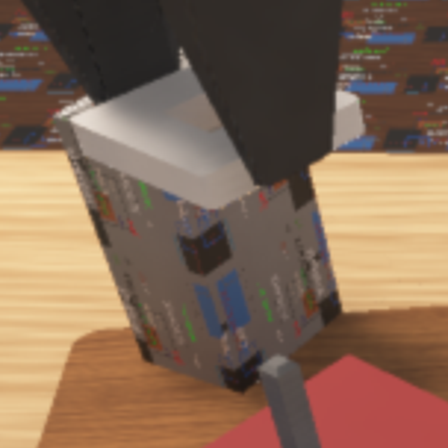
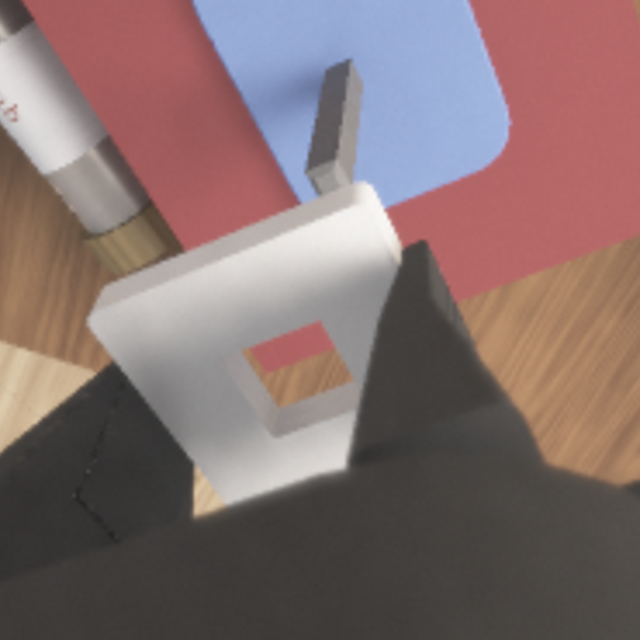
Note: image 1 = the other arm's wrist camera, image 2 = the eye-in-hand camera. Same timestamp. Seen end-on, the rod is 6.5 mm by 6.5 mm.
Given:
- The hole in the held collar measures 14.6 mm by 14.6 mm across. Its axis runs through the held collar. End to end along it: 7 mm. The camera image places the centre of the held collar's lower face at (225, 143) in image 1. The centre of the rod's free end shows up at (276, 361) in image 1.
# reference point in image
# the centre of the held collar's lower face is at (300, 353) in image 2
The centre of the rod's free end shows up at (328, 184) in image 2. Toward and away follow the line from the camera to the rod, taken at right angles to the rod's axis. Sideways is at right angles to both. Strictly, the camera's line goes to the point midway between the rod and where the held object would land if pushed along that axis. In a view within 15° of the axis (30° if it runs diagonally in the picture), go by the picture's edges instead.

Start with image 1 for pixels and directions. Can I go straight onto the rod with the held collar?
Yes. It's lined up and straight, so guide it straight on.
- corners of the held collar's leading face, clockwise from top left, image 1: (79, 154), (236, 82), (369, 132), (213, 213)
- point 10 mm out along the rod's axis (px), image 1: (266, 323)
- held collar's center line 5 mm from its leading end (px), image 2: (296, 374)
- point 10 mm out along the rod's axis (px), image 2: (324, 208)
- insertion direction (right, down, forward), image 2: [-0.04, -0.62, 0.78]
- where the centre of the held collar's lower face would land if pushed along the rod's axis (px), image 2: (324, 194)
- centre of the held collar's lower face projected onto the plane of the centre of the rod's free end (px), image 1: (286, 360)

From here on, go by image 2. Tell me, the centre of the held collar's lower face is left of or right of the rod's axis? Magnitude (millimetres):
0.4 mm left
